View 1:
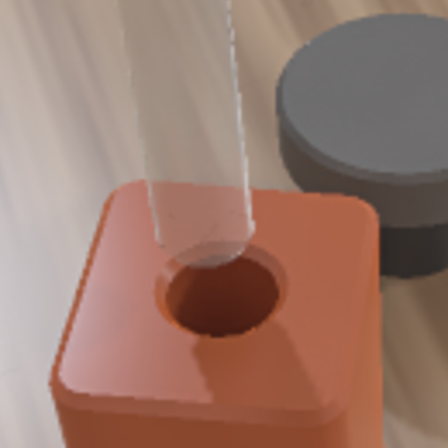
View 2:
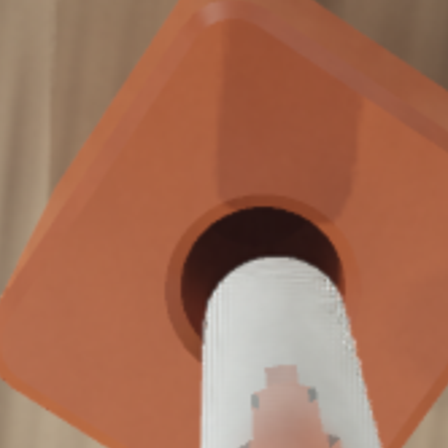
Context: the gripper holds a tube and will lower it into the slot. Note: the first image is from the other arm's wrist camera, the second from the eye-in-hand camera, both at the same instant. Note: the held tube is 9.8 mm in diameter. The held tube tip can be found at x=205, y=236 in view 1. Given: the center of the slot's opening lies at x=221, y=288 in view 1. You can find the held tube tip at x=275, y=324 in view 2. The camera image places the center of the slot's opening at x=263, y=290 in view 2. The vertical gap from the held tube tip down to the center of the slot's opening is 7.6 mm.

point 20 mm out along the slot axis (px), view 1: x=203, y=148
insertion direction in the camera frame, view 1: [-0.06, 0.65, 0.76]
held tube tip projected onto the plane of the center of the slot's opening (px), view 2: x=273, y=299
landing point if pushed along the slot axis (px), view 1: x=212, y=286
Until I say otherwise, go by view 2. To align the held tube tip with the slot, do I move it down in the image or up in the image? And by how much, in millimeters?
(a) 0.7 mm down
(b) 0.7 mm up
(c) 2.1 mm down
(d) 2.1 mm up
b
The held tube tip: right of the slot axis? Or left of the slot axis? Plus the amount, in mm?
right, 0.8 mm
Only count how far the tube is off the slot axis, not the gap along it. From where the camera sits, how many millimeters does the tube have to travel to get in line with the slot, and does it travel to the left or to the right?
0.8 mm, to the left
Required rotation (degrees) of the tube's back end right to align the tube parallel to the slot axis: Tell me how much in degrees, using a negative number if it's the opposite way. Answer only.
0
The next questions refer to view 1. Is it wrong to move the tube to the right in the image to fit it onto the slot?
No
